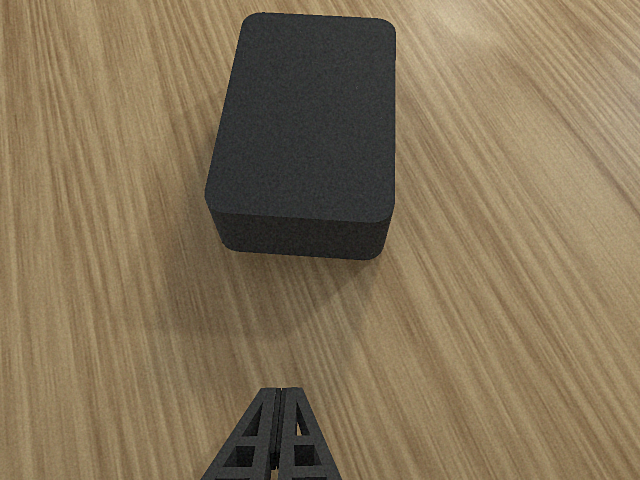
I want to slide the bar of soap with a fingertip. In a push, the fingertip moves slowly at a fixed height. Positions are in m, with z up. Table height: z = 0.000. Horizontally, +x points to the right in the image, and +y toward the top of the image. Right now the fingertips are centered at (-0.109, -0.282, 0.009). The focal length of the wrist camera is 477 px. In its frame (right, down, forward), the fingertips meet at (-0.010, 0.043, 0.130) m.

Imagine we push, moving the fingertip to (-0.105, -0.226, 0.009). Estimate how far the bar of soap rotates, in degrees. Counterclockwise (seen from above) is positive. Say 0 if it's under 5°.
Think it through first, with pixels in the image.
The push goes from (282, 396) to (300, 217).
In the image, it goes mostly up.
The center of mass is at (310, 129). Projected to the push's height, it's at (310, 136).
The push's line passes through the center of mass.
Pushing up, through the center of mass, slides it with almost no turn.
Answer: 0

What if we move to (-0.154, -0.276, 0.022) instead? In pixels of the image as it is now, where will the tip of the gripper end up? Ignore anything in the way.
(103, 364)
